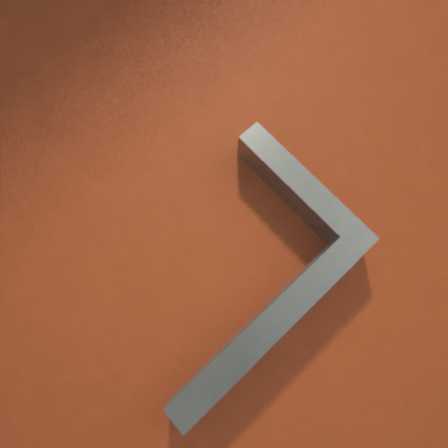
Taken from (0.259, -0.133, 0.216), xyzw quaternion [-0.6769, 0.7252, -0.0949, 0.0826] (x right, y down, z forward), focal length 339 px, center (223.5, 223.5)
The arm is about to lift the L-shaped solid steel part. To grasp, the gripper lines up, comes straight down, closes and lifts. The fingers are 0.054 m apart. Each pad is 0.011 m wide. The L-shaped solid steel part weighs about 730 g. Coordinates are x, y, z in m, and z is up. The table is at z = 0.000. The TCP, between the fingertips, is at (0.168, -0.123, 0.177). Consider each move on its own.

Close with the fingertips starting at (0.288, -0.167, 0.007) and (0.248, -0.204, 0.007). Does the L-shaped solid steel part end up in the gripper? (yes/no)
yes

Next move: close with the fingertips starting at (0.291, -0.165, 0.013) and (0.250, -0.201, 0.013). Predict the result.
It's held firmly, and lifts cleanly.
